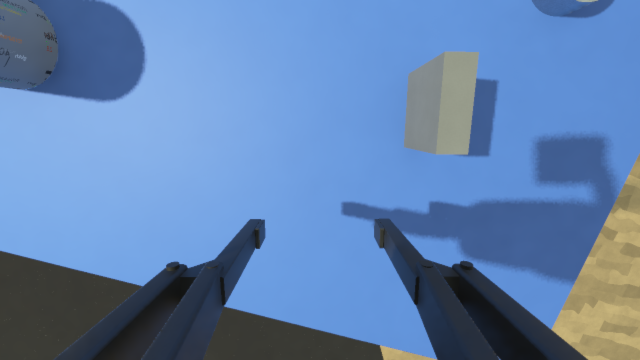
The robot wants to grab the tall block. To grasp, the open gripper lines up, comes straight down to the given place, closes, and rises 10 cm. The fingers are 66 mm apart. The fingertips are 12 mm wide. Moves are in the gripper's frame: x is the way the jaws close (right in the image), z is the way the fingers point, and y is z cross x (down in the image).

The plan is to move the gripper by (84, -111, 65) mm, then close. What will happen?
It slips out as the fingers close.

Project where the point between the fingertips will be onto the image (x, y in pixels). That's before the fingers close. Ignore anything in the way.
(428, 60)

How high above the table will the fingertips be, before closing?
19 mm
